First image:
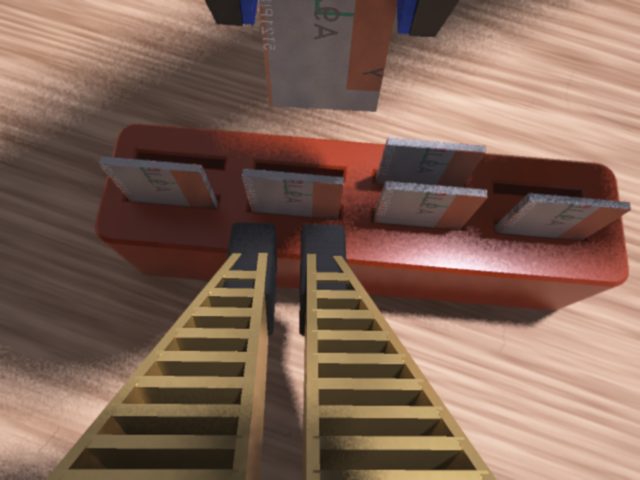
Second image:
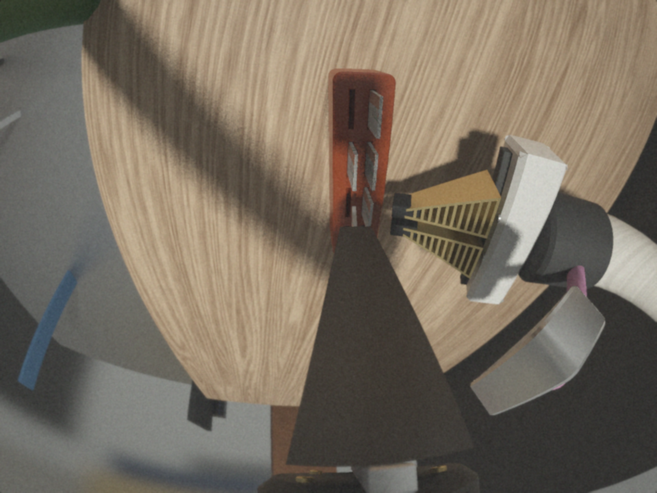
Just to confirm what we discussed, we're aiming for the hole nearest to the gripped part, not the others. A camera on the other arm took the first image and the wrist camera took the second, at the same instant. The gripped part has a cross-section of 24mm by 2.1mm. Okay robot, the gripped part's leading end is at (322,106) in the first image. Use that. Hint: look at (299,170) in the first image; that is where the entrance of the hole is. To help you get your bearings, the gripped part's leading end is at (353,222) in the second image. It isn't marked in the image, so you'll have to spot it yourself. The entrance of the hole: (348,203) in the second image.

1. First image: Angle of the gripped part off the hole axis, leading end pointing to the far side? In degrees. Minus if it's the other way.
-7
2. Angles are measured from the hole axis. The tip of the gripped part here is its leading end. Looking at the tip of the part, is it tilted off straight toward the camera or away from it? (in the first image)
Toward
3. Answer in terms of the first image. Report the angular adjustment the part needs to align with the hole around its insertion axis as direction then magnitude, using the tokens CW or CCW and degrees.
CW 2
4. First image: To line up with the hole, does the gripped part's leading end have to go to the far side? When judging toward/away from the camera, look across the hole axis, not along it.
No
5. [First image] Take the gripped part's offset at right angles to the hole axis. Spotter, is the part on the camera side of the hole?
No
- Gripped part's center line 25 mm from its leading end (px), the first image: (327,8)
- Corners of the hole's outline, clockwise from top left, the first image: (255,161), (344,168), (343,179), (253,171)
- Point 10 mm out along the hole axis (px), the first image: (298,152)
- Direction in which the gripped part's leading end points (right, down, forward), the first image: [-0.03, 0.45, 0.89]
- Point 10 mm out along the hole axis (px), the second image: (350,211)
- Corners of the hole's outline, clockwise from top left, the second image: (346,188), (351,188), (350,217), (345,217)
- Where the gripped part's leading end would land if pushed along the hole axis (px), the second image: (347,196)
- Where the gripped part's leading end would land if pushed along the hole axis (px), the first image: (319,167)
